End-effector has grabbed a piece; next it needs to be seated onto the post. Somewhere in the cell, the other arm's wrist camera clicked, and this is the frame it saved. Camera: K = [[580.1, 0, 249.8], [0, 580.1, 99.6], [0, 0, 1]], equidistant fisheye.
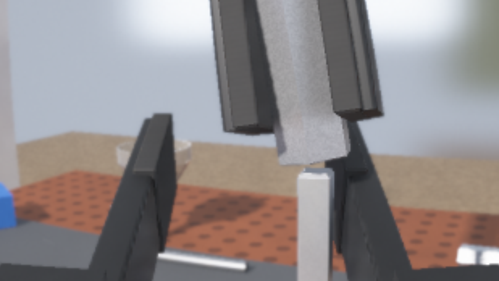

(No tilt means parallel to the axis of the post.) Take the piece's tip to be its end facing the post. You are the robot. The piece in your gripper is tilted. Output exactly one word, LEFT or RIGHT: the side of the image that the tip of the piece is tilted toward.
RIGHT
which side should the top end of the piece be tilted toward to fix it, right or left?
right
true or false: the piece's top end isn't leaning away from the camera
false
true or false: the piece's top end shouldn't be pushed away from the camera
true
